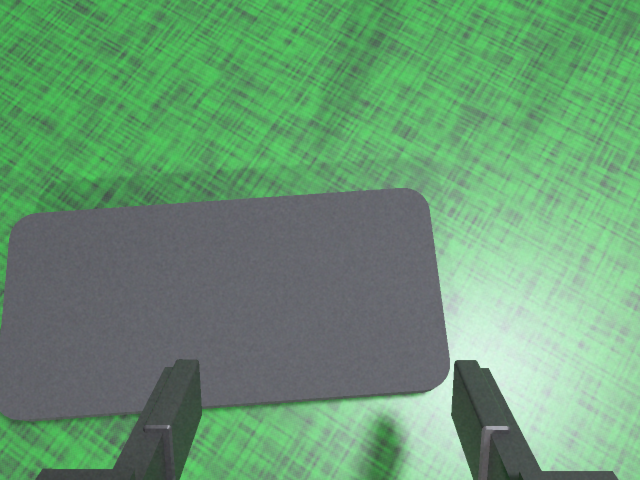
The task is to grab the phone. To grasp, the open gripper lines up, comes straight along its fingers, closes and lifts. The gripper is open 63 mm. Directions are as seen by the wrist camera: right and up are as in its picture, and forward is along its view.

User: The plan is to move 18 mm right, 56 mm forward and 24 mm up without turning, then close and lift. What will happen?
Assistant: A finger hits the phone on the way in.

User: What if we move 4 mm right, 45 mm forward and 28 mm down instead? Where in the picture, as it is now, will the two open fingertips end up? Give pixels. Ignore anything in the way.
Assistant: (238, 442) and (435, 443)

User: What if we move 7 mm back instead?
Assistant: (195, 394) and (458, 395)

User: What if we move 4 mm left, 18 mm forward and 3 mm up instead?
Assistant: (199, 360) and (425, 361)
